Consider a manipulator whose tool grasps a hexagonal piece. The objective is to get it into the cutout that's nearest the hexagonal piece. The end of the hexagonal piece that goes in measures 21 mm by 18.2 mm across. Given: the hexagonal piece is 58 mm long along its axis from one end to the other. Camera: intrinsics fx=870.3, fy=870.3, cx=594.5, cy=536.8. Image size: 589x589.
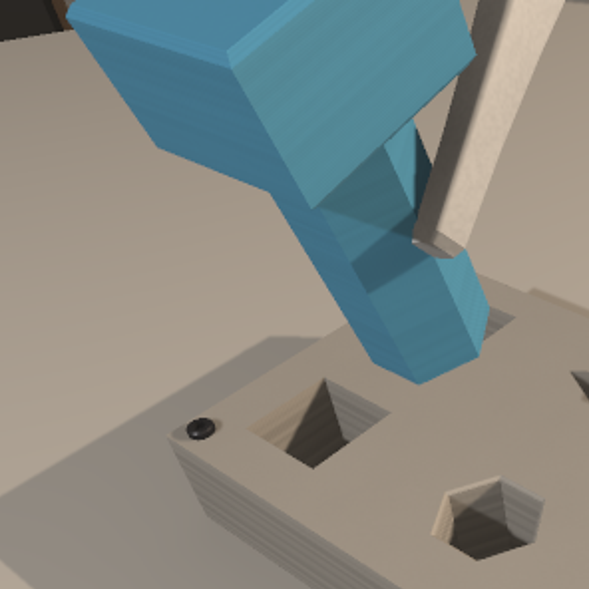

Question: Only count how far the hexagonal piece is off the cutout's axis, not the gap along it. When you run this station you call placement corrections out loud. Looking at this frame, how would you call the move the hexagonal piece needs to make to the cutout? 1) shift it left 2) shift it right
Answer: 2
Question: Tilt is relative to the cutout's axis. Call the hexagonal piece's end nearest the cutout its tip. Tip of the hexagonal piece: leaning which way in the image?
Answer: Right
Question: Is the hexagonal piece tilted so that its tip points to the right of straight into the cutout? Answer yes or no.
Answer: yes
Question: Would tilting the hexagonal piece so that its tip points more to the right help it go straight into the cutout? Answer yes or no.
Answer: no
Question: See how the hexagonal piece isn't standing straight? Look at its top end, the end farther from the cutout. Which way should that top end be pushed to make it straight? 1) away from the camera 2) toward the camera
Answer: 1
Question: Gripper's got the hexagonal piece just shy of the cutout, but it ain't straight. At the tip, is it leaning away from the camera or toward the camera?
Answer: Away
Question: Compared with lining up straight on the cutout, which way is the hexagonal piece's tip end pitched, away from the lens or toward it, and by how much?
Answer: Away from the lens, 10°
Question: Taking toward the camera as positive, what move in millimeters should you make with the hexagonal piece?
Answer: 4.2 mm
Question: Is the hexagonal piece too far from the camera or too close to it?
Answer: Too far from the camera, by 4.2 mm.
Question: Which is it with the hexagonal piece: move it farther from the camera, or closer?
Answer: Move it closer to the camera, 4.2 mm.
